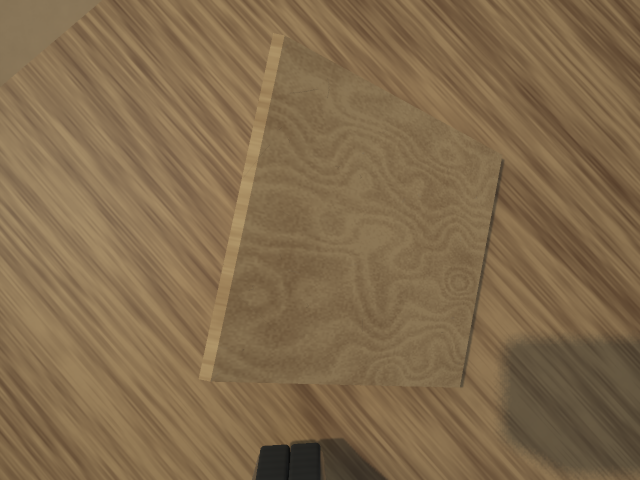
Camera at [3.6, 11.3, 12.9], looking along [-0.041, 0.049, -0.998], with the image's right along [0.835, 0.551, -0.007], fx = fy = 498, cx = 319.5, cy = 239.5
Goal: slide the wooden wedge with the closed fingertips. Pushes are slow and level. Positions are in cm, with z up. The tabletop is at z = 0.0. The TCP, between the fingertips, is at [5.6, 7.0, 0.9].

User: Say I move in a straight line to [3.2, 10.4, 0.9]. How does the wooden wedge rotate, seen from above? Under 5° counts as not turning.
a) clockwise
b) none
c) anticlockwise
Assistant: a
